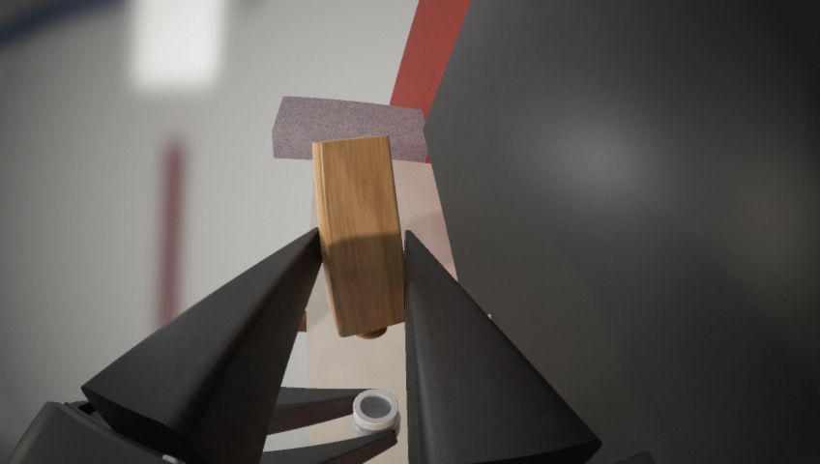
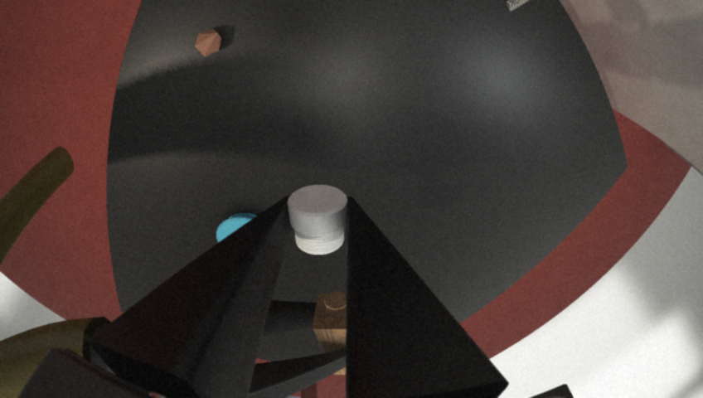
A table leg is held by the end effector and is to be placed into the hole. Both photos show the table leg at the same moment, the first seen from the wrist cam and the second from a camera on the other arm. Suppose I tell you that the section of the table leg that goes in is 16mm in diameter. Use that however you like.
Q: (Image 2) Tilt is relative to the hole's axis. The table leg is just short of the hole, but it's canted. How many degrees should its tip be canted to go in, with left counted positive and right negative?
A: -5.5°
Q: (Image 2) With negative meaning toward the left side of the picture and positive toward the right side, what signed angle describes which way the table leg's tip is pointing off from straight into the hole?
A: -5.5°
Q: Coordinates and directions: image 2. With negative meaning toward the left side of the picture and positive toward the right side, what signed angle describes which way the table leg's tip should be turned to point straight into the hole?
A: +5.5°
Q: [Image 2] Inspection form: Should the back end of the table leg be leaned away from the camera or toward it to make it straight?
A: The back end should be leaned 5.0° away from the camera.
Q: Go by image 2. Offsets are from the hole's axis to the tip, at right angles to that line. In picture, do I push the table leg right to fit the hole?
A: No
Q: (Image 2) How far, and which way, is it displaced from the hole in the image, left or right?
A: 7 mm right
